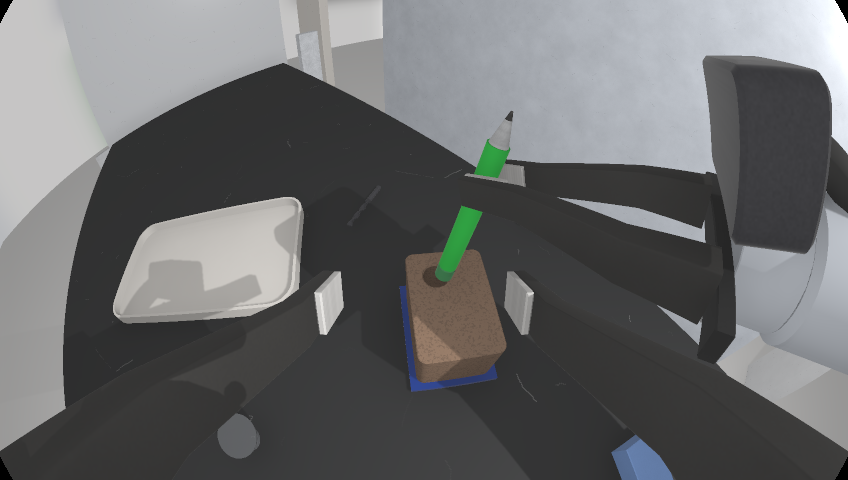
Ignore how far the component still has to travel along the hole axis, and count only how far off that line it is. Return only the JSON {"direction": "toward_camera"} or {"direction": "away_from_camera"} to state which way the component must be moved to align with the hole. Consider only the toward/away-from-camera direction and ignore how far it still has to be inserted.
{"direction": "away_from_camera"}

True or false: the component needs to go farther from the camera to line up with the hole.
True

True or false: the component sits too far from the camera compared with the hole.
False

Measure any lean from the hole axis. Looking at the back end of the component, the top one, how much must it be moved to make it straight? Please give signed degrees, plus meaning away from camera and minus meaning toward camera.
-6°

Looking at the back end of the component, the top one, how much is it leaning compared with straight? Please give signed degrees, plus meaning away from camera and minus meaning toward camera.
+6°

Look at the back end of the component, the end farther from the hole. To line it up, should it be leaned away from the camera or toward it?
Toward it

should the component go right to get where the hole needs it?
no

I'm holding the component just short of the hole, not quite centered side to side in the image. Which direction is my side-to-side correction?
Leftward.

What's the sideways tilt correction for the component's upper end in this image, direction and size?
Left, 10°

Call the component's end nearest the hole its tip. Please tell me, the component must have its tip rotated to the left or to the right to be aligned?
To the right.

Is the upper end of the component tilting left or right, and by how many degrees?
Right, 10 degrees
